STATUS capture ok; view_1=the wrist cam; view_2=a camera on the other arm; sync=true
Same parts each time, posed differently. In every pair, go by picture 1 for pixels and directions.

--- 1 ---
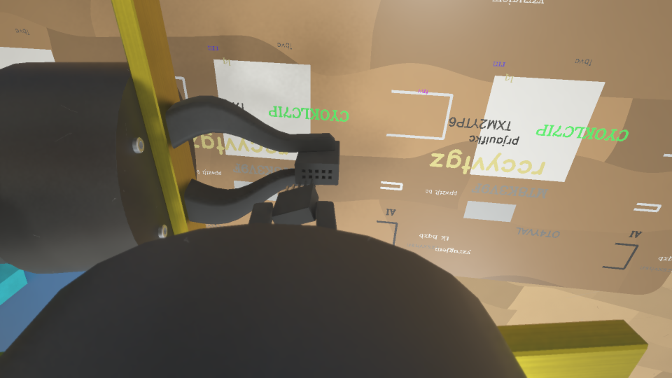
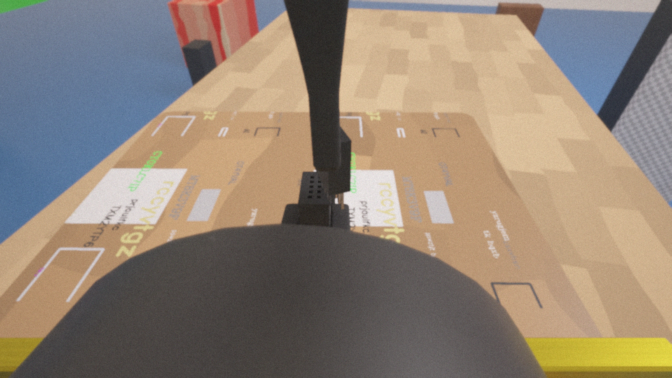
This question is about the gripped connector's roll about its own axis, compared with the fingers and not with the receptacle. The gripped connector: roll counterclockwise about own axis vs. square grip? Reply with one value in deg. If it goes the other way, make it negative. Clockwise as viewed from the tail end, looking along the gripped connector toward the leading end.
18

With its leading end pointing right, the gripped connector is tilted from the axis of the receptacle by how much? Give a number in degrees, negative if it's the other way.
0
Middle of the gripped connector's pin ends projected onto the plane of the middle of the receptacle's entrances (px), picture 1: [301, 185]
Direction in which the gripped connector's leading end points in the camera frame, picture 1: [0.03, -0.47, 0.88]

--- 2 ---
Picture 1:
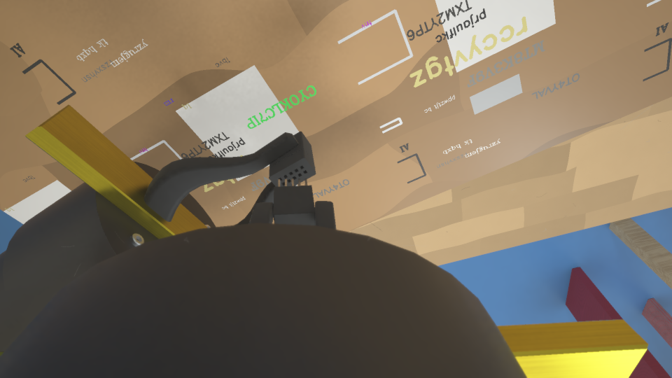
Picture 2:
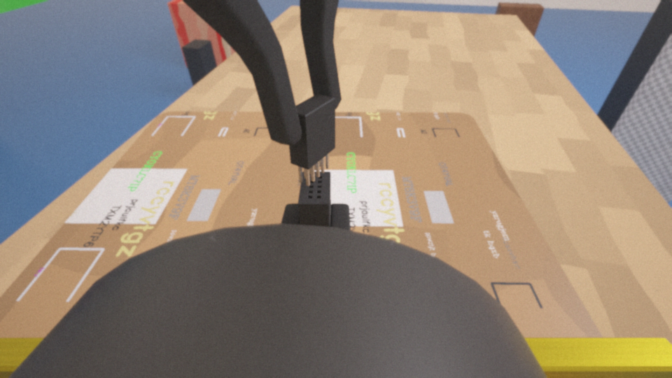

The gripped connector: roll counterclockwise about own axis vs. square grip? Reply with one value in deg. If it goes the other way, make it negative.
-2

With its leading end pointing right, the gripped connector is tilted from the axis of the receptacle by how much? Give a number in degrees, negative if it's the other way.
0
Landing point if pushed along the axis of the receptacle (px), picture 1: [292, 176]
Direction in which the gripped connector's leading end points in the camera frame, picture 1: [-0.14, -0.56, 0.82]

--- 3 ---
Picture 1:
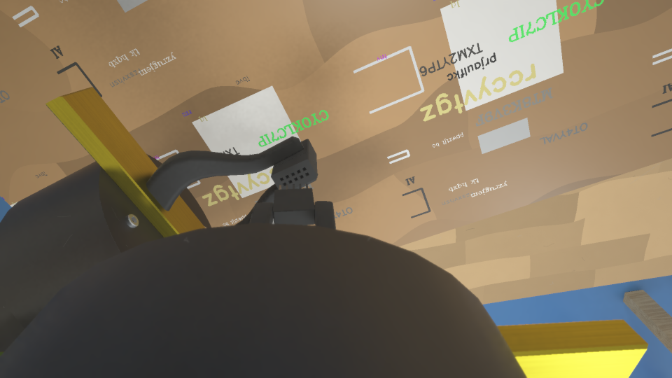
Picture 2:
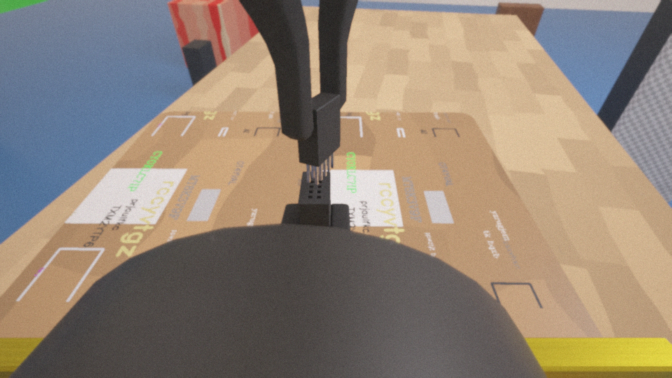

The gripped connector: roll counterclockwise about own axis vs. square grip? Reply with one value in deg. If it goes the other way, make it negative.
0

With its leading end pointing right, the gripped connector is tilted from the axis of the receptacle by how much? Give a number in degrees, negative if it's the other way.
-3
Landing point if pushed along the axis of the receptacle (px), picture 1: [294, 181]
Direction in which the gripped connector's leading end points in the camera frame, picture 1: [-0.13, -0.43, 0.90]

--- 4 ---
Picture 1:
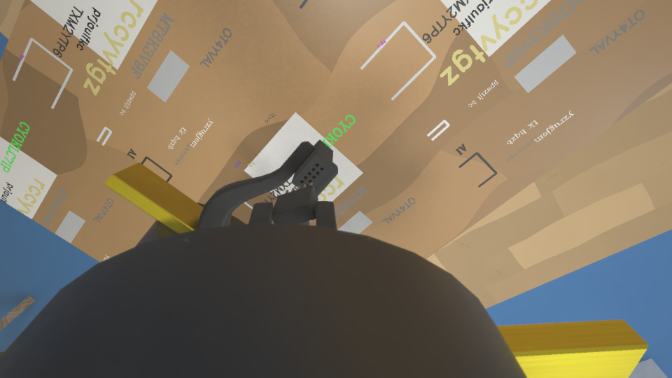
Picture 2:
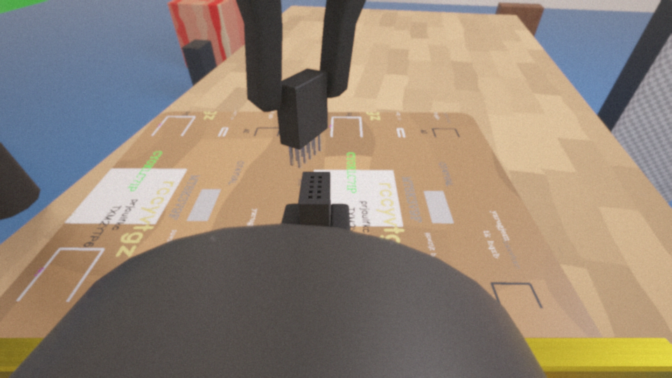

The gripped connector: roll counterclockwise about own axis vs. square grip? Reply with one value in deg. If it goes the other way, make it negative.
19

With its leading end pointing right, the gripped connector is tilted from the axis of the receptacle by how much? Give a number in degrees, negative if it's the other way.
0
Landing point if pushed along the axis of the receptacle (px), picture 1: [303, 177]
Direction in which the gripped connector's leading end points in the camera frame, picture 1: [0.01, -0.39, 0.92]

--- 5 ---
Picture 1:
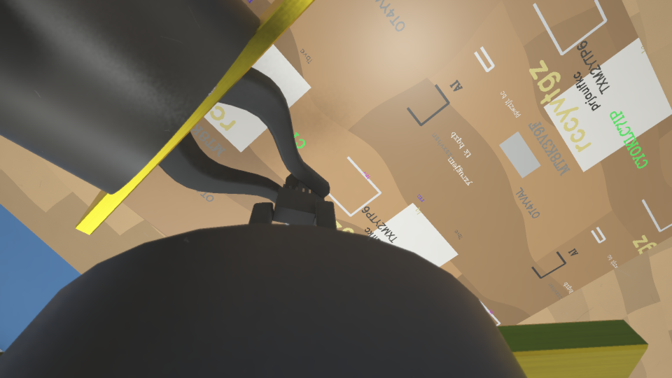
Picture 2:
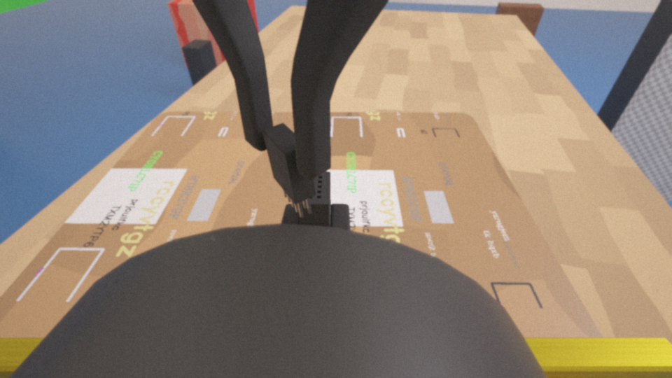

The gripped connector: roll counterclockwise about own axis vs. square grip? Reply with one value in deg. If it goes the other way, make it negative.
-15

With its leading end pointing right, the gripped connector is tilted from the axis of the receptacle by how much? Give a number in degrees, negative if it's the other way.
0
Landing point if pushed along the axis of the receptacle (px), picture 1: [296, 190]
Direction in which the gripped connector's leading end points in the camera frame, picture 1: [-0.08, -0.36, 0.93]

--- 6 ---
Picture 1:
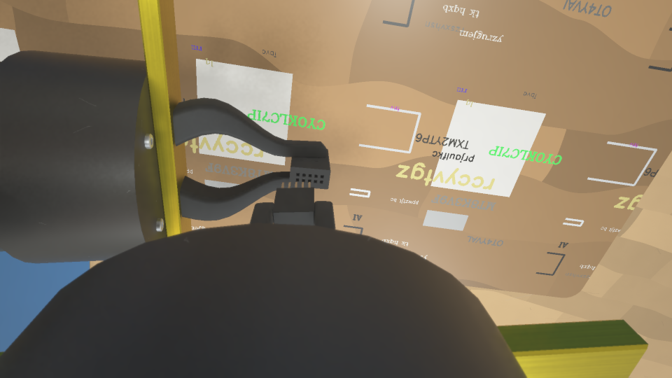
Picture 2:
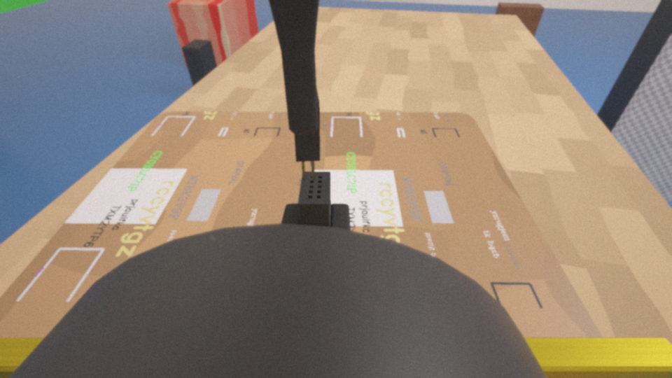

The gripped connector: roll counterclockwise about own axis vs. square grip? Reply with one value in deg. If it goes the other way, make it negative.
0

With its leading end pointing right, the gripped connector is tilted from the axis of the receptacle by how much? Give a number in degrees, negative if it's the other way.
0
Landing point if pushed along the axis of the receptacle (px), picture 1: [297, 174]
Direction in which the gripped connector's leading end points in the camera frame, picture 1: [-0.07, -0.48, 0.88]
